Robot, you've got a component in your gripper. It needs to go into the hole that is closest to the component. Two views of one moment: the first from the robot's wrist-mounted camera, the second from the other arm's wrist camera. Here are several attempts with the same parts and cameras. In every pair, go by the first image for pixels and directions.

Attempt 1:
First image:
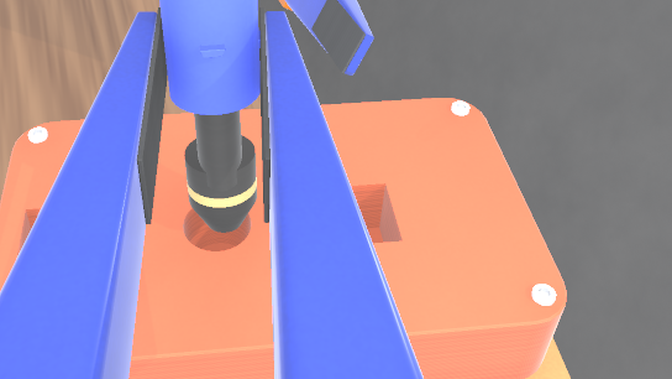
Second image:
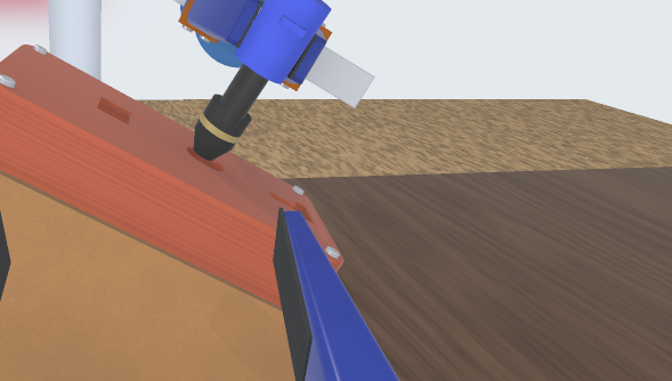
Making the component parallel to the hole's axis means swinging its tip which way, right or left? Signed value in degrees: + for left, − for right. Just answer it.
+1
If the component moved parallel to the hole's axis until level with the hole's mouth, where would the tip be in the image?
x=225, y=224
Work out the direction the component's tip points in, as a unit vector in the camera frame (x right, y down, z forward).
[0.02, 0.85, 0.52]

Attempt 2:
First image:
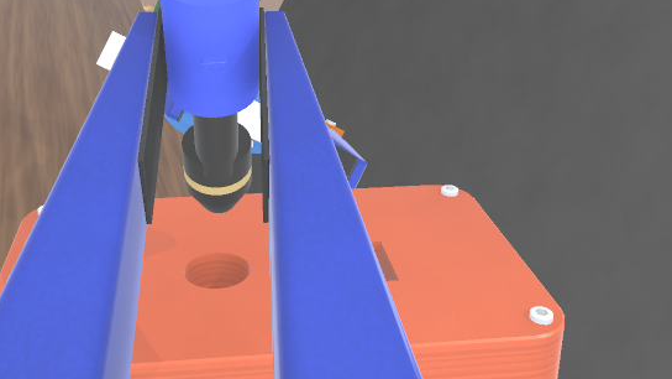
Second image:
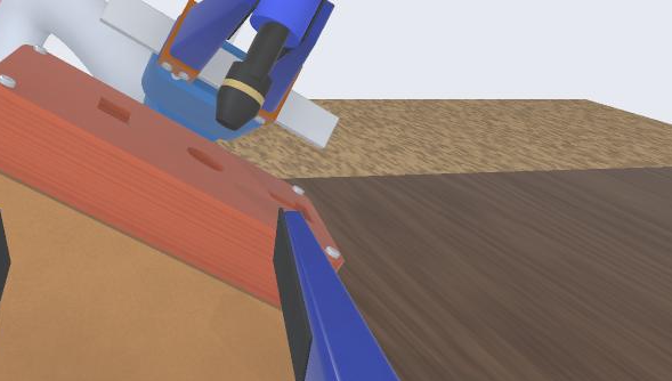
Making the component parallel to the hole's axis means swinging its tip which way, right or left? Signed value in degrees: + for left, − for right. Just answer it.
+1
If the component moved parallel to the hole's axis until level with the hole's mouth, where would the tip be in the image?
x=220, y=256
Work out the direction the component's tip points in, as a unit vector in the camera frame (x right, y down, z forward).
[-0.02, 0.76, 0.65]

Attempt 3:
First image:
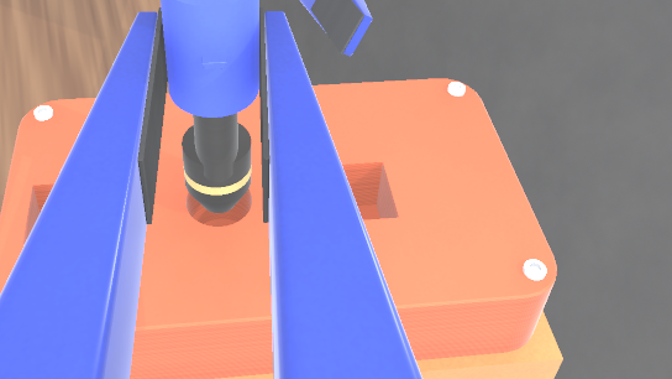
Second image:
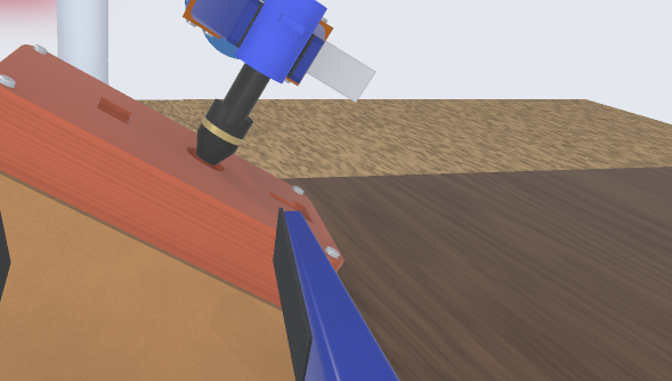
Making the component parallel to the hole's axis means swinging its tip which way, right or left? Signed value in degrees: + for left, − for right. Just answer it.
0
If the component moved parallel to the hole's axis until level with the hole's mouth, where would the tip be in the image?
x=219, y=200
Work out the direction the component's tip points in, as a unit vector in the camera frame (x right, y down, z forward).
[-0.02, 0.76, 0.65]

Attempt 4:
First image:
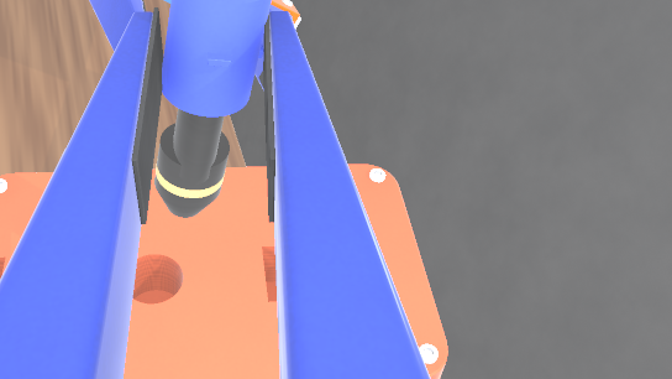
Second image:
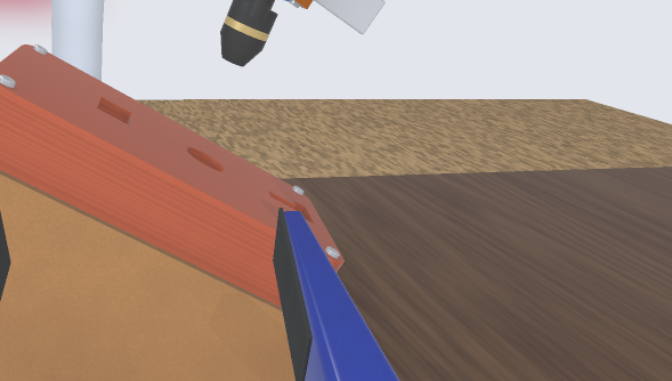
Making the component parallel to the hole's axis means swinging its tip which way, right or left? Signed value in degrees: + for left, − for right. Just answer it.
-7
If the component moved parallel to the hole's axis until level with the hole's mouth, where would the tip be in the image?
x=184, y=289
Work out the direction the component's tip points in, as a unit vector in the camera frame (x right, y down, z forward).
[-0.19, 0.78, 0.59]

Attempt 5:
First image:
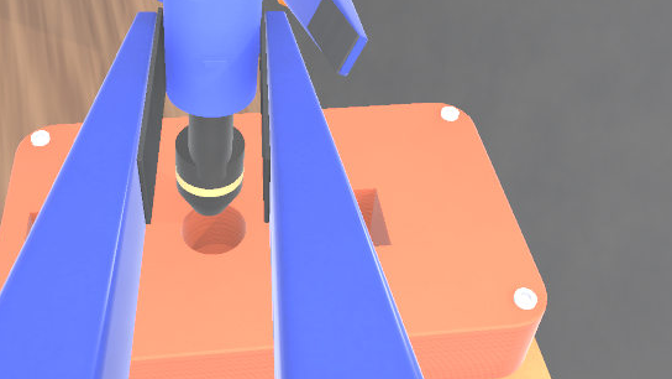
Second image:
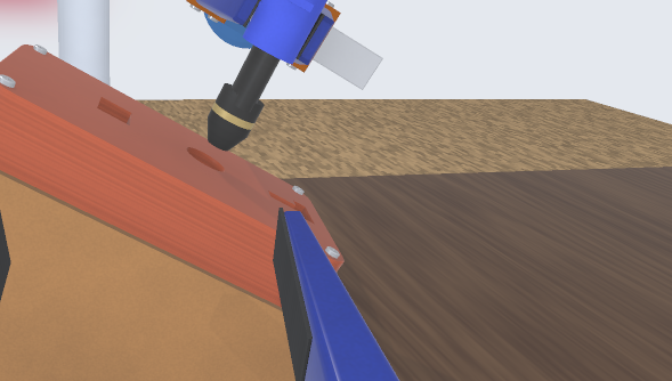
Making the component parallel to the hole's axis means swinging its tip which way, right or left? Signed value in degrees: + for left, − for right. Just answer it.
-3
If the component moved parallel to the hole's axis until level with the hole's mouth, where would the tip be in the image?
x=210, y=221
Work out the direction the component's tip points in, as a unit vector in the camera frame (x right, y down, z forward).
[-0.07, 0.78, 0.63]

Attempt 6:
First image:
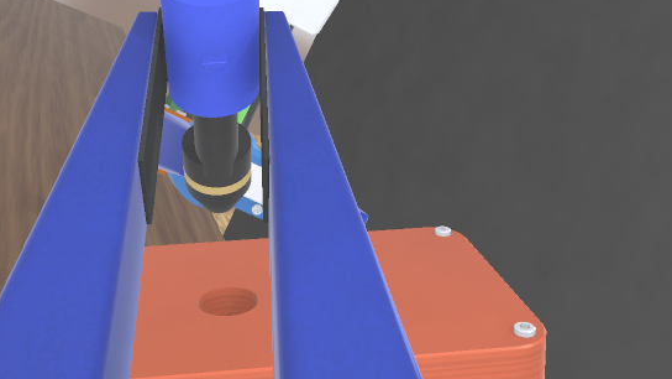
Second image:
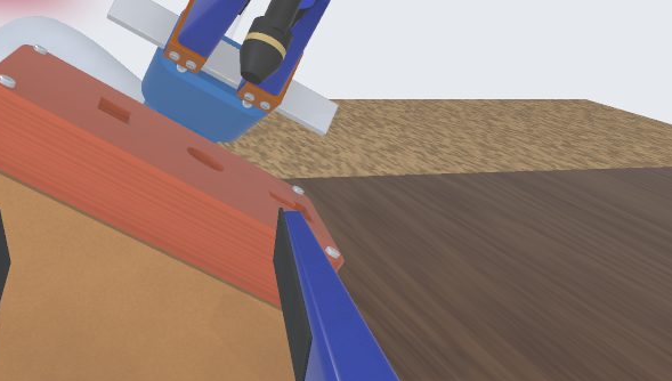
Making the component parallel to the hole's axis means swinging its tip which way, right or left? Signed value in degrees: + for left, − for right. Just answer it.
0
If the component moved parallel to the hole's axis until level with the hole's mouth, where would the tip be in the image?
x=224, y=320
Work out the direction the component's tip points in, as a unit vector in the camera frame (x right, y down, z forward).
[-0.02, 0.76, 0.65]
